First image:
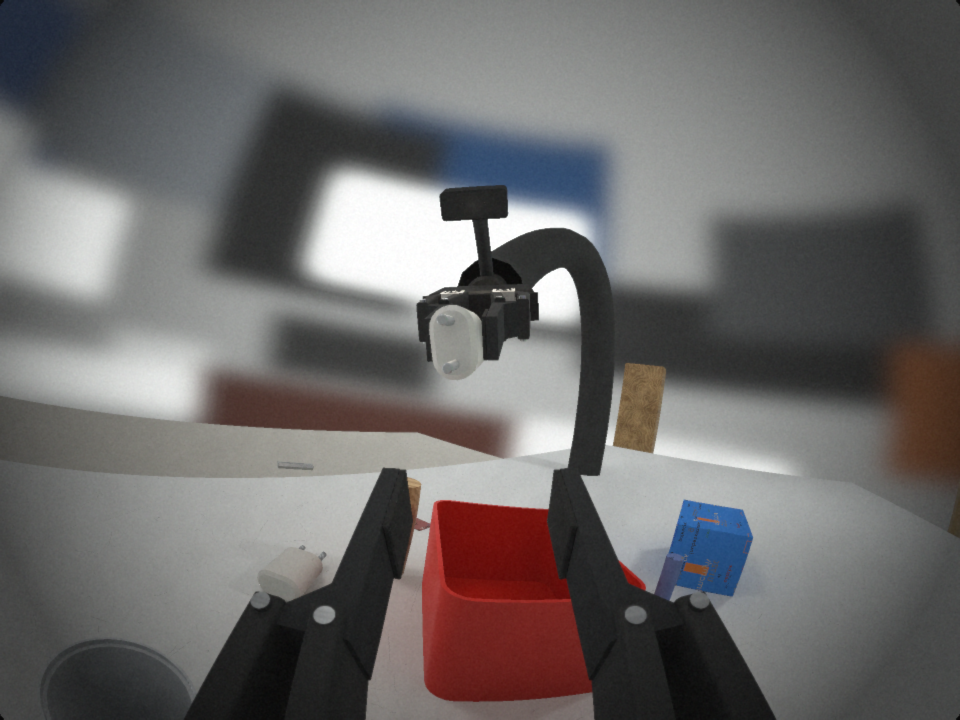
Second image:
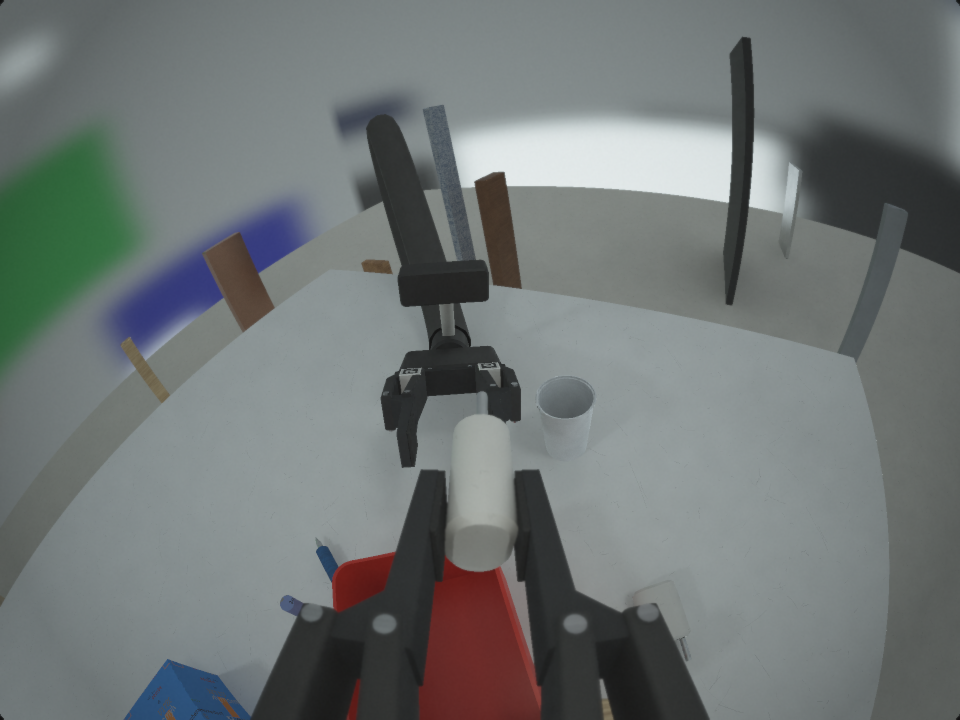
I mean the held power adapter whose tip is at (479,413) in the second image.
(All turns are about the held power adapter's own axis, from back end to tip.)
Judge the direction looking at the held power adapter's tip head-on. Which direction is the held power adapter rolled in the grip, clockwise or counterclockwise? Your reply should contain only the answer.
Counterclockwise
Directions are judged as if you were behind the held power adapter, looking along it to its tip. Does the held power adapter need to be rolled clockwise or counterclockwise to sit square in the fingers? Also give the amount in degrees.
Counterclockwise, 4.8°
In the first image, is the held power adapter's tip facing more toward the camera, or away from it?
Toward
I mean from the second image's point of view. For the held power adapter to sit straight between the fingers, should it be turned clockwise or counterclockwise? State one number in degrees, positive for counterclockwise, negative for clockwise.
4.8
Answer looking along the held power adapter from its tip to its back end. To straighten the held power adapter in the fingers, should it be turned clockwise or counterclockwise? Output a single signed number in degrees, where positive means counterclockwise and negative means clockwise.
-4.8
